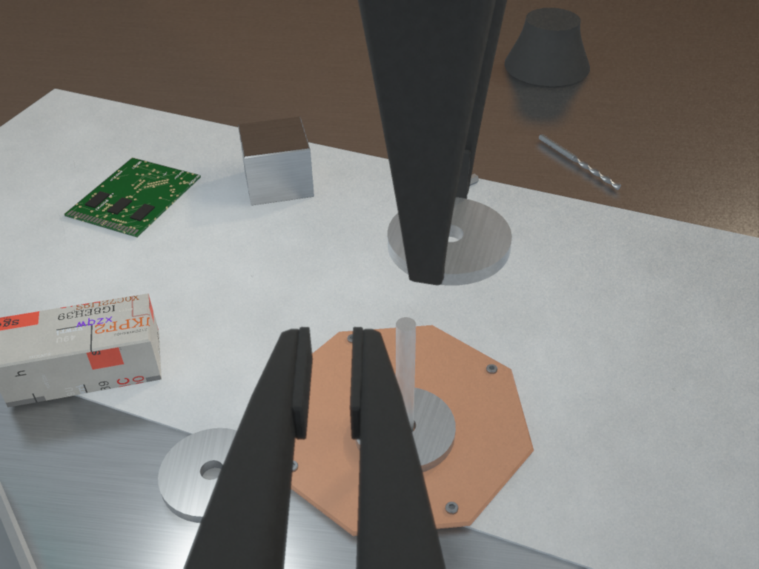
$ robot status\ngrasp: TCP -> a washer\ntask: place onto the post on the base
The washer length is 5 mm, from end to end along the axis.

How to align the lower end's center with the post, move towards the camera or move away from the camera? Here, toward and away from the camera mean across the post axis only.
towards

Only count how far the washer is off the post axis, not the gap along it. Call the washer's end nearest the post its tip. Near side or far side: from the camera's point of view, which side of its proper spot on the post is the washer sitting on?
Far side

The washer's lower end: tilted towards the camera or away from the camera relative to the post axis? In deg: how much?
0°
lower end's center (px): x=448, y=245
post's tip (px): x=405, y=324
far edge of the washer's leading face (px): x=448, y=208
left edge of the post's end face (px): x=395, y=323
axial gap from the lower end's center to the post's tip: 30.2 mm
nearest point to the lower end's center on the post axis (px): x=406, y=253
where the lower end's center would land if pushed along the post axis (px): x=444, y=315
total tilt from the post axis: 0°
